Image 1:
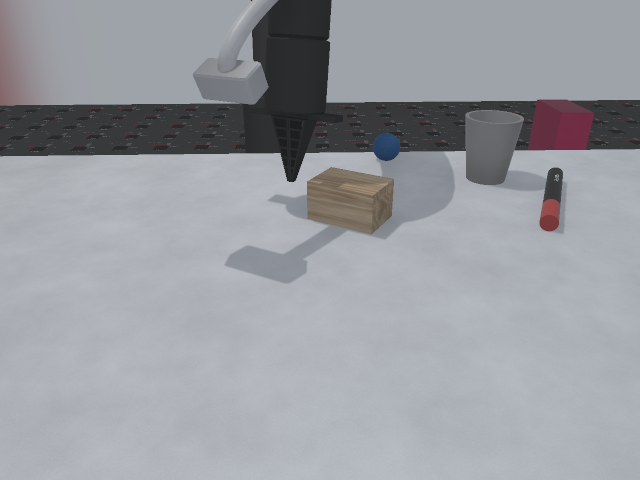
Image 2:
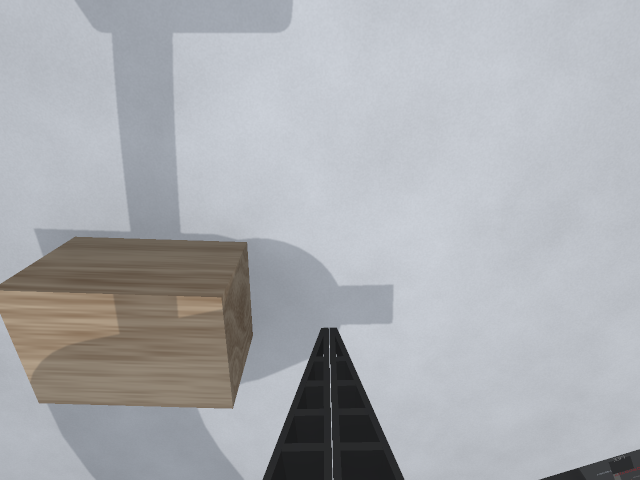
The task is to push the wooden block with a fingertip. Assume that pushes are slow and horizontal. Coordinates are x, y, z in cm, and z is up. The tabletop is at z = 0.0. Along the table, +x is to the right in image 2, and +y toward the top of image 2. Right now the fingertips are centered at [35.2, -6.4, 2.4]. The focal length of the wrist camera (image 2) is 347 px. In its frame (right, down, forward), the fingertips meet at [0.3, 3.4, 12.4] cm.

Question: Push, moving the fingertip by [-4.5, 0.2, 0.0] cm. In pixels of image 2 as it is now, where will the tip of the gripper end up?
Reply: [203, 329]

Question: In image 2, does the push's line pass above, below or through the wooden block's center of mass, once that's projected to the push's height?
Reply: Through it

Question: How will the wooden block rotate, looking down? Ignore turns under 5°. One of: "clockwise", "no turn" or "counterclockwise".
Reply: no turn

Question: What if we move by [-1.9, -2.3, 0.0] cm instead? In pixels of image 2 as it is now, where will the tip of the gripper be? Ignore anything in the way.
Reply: [279, 382]
